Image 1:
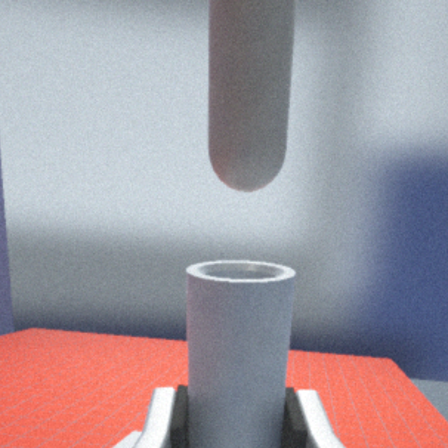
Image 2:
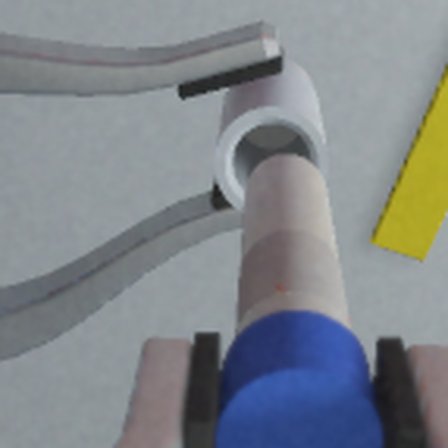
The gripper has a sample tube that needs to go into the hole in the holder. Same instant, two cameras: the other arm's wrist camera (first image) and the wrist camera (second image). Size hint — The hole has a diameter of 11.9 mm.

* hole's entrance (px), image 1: x=240, y=270
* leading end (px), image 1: x=245, y=191
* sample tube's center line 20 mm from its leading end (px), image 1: x=251, y=21
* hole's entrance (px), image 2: x=271, y=165
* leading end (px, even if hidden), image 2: x=285, y=185
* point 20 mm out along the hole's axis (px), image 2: x=272, y=205
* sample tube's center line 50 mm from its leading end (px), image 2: x=292, y=327
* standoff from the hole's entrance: 11 mm
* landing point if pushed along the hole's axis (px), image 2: x=284, y=164
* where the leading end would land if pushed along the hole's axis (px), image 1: x=242, y=268
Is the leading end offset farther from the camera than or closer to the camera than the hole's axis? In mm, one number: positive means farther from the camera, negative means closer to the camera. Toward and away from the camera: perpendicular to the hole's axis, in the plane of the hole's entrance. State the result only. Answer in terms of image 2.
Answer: 0
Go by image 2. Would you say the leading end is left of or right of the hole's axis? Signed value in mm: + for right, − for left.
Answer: 2
